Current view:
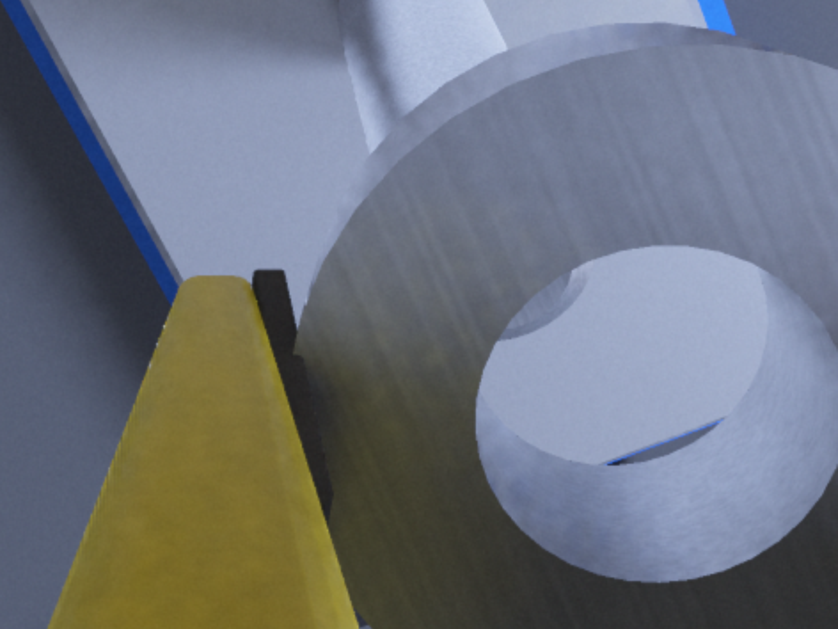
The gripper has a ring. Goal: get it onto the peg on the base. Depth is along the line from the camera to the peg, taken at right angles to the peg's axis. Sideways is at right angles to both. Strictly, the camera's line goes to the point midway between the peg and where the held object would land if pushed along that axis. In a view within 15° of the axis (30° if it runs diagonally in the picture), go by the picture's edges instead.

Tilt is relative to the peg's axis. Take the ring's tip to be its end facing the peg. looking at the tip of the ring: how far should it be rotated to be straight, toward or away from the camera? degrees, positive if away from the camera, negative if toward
-17°

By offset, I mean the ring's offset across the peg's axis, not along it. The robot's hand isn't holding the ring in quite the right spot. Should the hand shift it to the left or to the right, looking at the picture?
It should shift it to the left.
